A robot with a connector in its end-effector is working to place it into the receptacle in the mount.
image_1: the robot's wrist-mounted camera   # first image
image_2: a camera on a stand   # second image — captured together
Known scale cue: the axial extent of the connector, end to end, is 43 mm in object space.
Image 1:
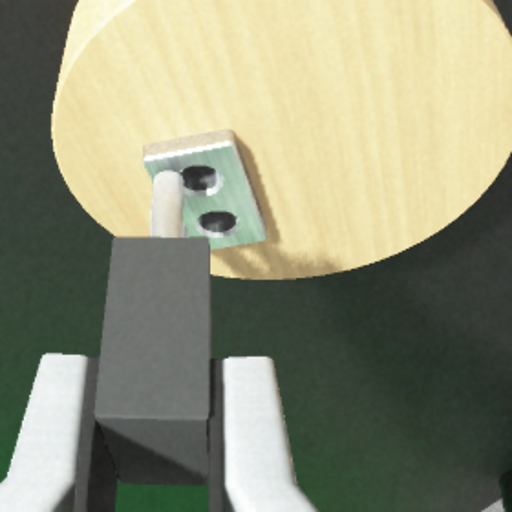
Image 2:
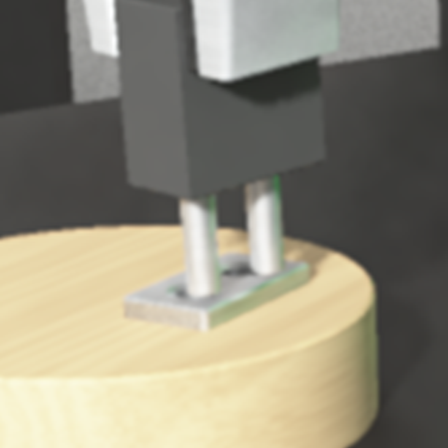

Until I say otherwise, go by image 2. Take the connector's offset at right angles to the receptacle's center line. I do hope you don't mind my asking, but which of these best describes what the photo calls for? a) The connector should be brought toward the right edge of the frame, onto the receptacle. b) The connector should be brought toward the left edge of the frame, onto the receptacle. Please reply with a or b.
b

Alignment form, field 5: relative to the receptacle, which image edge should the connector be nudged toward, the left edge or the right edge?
Left edge

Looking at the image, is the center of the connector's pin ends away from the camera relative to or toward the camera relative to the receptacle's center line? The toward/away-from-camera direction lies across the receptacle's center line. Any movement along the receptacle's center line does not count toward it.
Toward

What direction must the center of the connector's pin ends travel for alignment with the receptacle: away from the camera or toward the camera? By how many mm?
Away, 5.8 mm

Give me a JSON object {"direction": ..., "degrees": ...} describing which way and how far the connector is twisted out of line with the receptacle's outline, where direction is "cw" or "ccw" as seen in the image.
{"direction": "cw", "degrees": 14.0}

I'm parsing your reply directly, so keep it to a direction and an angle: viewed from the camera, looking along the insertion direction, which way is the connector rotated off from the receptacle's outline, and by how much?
clockwise 14.0°

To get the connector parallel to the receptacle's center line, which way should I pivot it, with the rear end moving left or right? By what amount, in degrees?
Right, 1.3°
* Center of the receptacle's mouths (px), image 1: [208, 203]
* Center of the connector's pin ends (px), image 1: [170, 205]
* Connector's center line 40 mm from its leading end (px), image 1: [159, 437]
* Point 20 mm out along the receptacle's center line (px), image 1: [210, 309]
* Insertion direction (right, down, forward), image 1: [-0.01, -0.66, 0.75]
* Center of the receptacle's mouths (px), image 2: [218, 279]
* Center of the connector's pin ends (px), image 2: [236, 279]
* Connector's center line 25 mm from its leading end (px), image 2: [224, 111]
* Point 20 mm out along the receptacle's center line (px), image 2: [211, 146]
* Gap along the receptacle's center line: 1.6 mm
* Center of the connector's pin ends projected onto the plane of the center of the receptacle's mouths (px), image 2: [237, 289]
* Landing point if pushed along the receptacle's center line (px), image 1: [171, 198]

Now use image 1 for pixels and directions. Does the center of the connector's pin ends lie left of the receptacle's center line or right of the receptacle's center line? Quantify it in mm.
Left, 6.2 mm

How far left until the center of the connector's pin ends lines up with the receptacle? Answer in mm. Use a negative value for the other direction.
-6.2

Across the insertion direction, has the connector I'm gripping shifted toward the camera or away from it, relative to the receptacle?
It has shifted toward the camera.

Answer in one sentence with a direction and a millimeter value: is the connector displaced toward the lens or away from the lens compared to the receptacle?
It is displaced 1.5 mm toward the lens.
